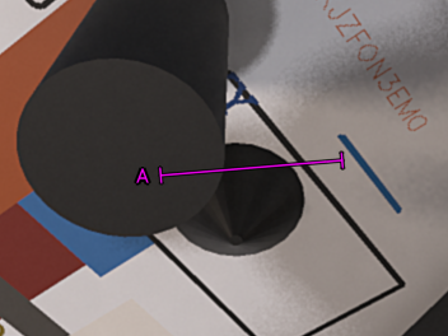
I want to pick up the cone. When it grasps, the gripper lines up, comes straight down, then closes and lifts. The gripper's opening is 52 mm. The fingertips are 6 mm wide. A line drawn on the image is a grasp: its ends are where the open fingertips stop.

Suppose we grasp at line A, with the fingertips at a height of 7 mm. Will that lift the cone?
No.
